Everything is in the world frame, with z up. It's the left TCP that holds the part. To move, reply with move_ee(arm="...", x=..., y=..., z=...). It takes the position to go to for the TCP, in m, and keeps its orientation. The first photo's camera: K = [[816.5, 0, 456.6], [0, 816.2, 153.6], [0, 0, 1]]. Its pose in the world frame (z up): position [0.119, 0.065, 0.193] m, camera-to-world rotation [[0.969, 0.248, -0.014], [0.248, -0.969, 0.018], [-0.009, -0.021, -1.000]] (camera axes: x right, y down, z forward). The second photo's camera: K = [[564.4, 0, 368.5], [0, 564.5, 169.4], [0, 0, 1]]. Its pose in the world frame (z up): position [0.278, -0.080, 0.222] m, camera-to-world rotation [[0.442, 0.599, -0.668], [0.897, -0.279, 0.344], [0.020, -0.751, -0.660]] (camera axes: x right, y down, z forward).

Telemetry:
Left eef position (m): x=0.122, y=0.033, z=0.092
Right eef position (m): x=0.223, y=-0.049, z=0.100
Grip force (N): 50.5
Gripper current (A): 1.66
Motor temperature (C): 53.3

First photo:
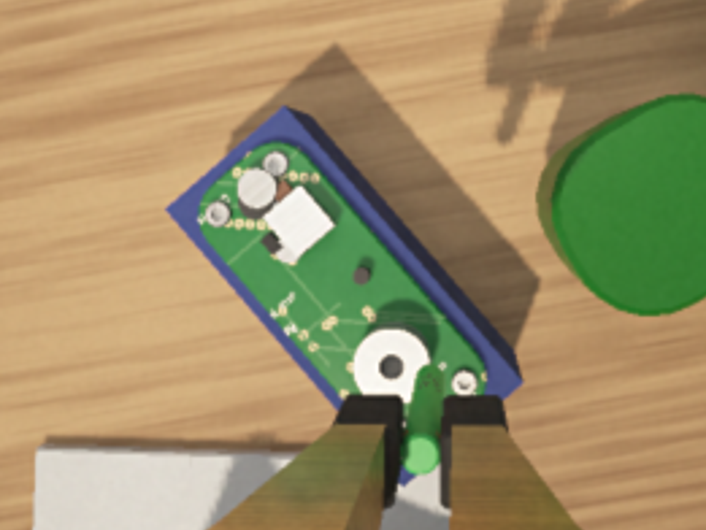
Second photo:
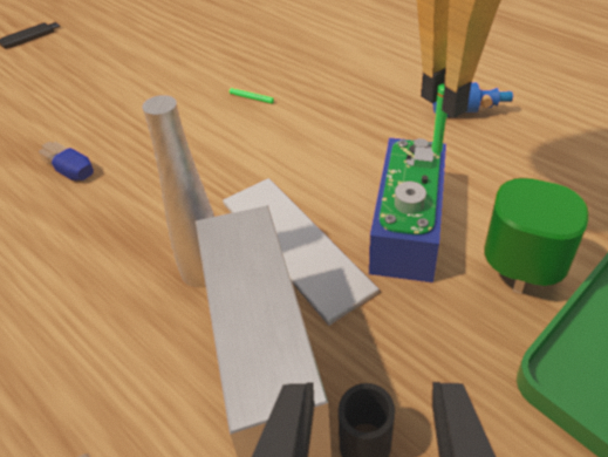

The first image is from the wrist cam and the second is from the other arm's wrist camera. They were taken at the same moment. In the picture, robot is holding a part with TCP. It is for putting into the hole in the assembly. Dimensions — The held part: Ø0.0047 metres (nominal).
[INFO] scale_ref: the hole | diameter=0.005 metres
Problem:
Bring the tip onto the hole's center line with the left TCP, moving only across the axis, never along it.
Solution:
move_ee(arm="left", x=0.115, y=0.026, z=0.092)
